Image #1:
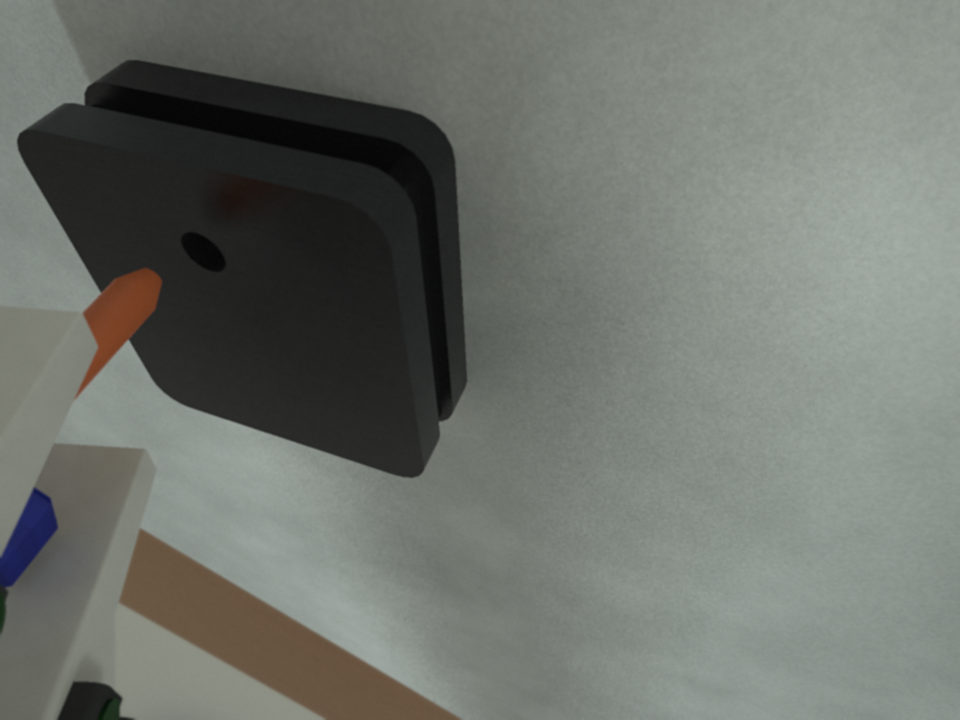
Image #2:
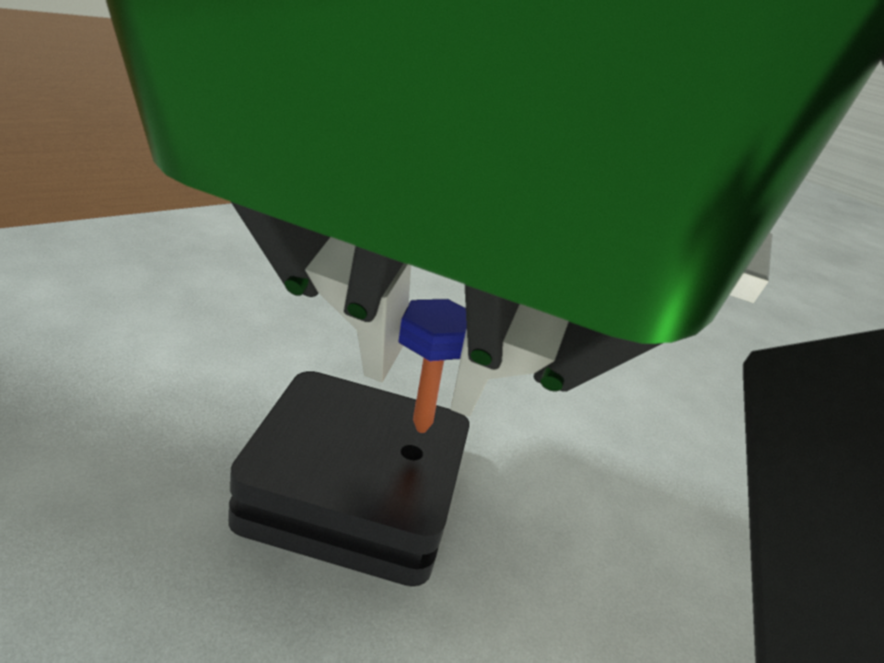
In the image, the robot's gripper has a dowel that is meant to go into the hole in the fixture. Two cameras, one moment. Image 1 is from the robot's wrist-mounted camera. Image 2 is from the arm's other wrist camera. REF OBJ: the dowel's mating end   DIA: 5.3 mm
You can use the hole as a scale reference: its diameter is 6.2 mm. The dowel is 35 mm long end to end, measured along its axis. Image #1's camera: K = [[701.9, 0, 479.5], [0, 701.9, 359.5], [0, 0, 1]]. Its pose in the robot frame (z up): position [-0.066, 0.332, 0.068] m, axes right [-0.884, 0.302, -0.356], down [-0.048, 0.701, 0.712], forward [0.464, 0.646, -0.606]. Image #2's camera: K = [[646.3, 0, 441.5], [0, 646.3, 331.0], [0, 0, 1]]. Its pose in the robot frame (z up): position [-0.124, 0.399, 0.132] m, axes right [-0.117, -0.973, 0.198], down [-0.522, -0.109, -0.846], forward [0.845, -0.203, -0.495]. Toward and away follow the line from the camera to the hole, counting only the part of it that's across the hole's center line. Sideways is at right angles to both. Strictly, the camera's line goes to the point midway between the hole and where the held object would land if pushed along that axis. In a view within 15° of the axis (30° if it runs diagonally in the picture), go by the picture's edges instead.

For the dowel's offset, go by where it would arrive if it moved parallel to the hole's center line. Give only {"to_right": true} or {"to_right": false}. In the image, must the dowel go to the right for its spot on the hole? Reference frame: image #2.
{"to_right": false}

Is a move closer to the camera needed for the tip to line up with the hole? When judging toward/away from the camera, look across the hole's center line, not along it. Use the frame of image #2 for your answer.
yes

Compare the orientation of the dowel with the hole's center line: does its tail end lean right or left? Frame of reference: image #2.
left

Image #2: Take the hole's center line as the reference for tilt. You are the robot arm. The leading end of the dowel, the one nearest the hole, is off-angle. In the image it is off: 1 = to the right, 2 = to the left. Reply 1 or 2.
1

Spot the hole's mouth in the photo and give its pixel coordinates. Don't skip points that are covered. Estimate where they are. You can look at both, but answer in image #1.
(203, 252)

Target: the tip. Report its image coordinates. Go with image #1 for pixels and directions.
(151, 276)

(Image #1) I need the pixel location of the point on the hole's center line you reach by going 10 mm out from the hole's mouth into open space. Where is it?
(151, 306)

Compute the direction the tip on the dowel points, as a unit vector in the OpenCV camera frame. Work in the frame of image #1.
[0.36, -0.74, 0.57]

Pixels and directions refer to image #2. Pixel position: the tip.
(421, 429)

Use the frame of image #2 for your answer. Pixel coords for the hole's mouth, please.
(411, 452)

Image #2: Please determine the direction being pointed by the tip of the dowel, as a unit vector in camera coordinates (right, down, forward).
[-0.15, 0.86, 0.49]

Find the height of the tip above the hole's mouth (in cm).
0.65 cm

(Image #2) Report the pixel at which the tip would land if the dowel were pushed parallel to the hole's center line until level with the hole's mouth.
(417, 448)

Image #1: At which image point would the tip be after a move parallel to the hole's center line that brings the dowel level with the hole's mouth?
(185, 242)

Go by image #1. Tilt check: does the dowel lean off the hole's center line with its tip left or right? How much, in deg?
left, 1.9°
